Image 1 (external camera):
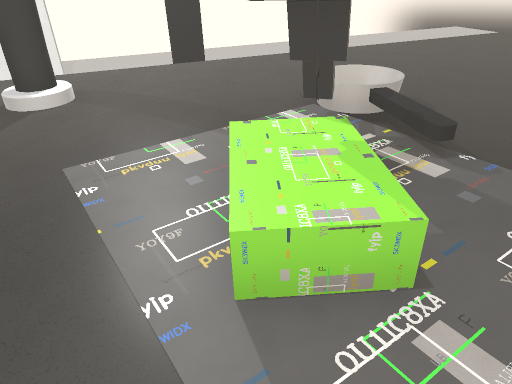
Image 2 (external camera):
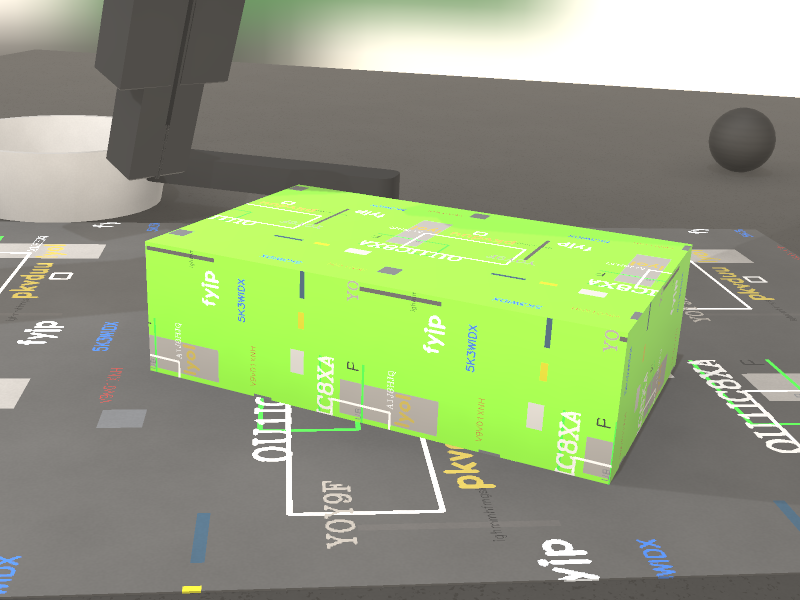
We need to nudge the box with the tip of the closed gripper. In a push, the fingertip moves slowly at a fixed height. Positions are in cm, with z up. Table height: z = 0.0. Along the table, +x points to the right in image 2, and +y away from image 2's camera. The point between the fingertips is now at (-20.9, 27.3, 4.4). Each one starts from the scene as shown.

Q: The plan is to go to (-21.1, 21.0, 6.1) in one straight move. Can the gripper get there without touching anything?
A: Yes.

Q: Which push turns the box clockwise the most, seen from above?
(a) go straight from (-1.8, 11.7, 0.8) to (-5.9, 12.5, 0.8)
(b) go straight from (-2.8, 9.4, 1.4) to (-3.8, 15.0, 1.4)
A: (a)

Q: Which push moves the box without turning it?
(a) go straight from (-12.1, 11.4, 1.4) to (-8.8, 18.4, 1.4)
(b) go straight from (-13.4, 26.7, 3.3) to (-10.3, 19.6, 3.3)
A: (a)

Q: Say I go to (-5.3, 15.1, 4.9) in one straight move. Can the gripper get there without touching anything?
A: No.

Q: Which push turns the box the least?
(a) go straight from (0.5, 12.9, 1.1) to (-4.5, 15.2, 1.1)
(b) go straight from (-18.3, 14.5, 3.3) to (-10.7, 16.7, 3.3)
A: (a)

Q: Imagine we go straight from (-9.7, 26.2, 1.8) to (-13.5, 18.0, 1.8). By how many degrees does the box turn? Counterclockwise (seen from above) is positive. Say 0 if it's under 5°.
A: 41

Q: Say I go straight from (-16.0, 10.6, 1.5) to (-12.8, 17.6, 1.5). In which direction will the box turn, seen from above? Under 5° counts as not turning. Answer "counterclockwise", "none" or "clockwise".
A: clockwise

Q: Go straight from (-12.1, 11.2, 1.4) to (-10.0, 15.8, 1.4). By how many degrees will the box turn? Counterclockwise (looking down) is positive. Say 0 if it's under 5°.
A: 0

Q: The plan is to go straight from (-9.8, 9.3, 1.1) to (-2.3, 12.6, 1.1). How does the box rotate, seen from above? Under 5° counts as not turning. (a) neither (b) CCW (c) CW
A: b

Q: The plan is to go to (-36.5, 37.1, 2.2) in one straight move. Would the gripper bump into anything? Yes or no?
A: Yes

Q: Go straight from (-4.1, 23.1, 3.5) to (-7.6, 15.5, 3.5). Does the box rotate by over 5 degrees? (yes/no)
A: yes

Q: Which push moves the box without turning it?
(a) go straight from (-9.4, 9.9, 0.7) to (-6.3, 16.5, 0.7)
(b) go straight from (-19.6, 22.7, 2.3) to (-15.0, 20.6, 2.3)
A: (b)
